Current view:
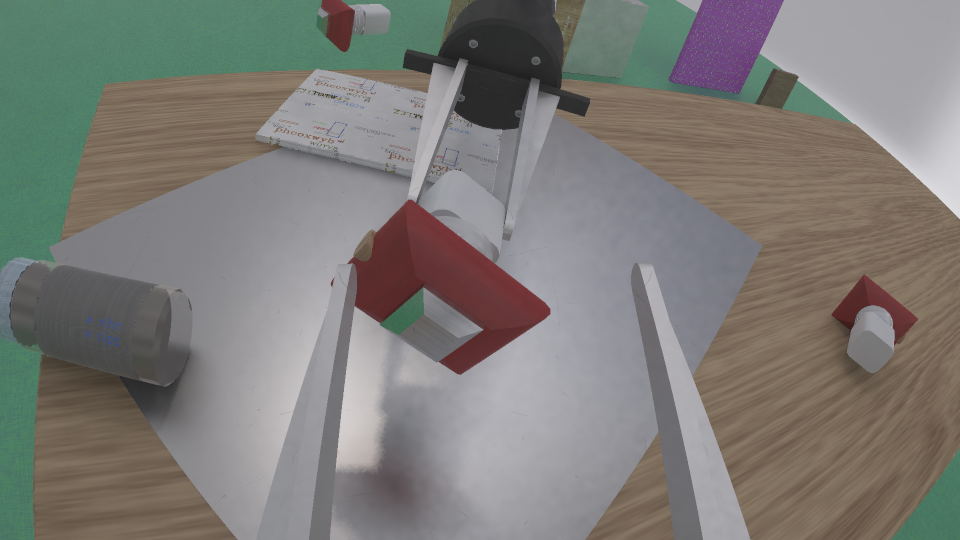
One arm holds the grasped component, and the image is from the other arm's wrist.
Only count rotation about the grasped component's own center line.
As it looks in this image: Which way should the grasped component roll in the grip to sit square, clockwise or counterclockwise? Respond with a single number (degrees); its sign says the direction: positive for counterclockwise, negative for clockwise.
+28
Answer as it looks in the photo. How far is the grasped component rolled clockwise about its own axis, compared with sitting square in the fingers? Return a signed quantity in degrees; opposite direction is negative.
+28
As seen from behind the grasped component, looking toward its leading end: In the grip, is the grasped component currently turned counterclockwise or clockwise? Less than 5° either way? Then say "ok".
counterclockwise
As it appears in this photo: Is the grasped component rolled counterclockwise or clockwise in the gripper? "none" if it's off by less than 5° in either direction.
clockwise
